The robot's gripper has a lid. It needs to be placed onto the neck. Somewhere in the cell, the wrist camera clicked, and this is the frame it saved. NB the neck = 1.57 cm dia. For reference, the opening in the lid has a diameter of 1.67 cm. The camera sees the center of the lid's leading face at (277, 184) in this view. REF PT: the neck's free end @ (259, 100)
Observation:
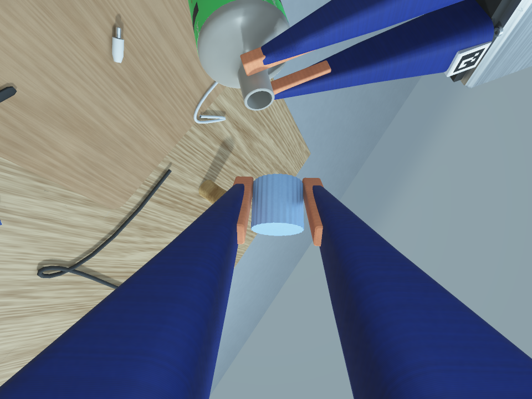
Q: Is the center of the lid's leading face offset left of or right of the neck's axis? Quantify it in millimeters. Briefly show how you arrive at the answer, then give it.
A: Leading end at (277, 184), neck at (259, 100)
Gap along the axis ≈ 47.7 mm
Pushed straight on, it lands at (255, 98)
Its miss has a component of 3.7 px left
Scale that way ≈ 2.01 px/mm
Offset = 3.7 / 2.01 = 1.8 mm
Answer: 1.8 mm left
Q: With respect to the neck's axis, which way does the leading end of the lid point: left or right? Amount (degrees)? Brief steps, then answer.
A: Leading end at (277, 184)
20 mm back along its center line: (277, 229)
If it were straight, that would be at (289, 227)
The difference has a component of 12.0 px left
At about 2.43 px/mm, that's 12.0 / 2.43 = 4.9 mm
Its tail end leans asin(4.9 / 20) = 14° that way, so its leading end points right
Answer: 14° right
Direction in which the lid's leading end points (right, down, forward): [0.03, -0.94, 0.35]
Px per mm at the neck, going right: 2.0
